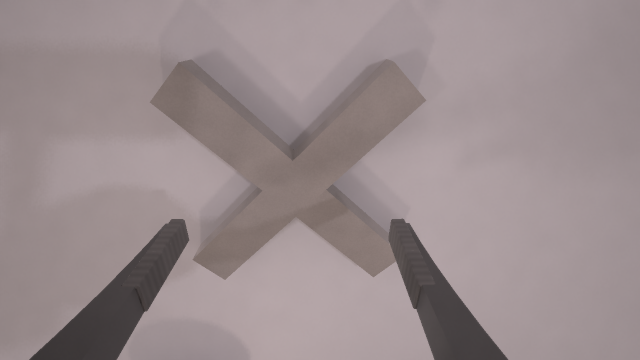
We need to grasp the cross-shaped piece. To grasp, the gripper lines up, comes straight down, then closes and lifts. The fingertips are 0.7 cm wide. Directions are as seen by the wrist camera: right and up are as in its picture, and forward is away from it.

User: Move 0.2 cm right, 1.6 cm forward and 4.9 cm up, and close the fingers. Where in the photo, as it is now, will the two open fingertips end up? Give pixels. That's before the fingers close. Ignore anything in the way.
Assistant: (208, 111) and (384, 112)

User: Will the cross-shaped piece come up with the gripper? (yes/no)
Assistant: no

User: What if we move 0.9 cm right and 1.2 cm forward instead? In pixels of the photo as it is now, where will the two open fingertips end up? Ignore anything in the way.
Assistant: (222, 224) and (404, 224)

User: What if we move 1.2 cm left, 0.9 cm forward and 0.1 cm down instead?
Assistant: (167, 229) and (354, 228)
